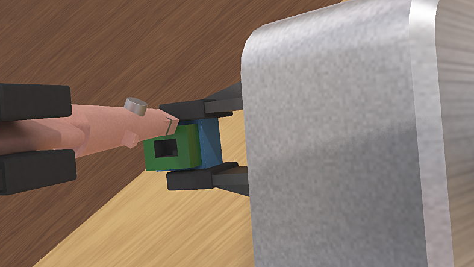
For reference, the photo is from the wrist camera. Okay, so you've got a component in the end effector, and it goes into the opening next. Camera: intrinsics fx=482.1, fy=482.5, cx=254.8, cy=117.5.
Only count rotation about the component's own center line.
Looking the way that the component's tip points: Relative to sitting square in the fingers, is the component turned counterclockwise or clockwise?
Clockwise
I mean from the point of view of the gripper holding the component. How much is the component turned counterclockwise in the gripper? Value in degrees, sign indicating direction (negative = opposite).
-28
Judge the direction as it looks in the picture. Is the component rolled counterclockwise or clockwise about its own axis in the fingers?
Clockwise
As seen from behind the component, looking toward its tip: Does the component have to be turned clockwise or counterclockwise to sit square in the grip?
Counterclockwise
